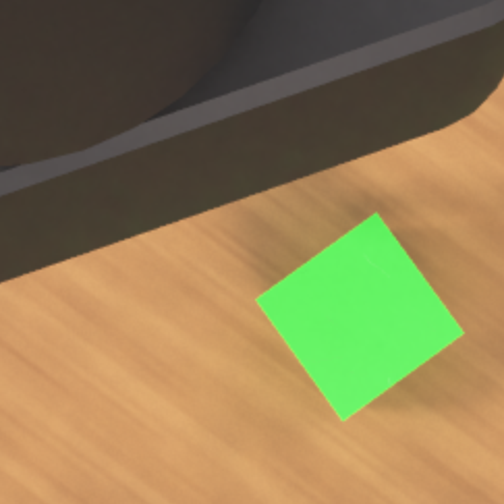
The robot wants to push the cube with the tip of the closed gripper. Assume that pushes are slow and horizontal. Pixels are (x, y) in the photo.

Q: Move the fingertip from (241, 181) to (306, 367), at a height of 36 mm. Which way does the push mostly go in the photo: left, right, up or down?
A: down

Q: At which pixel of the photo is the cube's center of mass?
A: (359, 317)

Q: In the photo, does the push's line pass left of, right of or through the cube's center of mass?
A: Left of it

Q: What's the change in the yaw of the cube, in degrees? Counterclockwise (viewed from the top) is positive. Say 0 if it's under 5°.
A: 41
